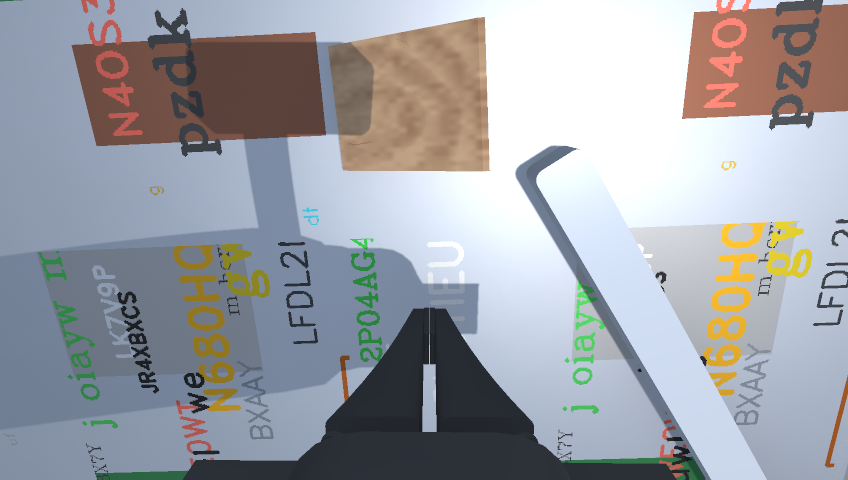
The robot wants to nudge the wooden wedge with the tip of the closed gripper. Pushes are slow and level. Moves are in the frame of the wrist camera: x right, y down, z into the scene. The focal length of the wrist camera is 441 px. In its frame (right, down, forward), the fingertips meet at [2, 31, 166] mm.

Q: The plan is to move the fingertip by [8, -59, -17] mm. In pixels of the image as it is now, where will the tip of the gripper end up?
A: [454, 156]

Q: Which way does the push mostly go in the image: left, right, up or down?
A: up

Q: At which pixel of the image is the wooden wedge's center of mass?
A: [425, 103]

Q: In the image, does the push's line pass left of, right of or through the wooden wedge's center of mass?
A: Right of it

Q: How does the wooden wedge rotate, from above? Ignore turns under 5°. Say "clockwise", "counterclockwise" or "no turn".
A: counterclockwise

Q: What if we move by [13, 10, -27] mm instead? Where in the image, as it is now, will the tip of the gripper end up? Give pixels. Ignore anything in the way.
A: [471, 370]
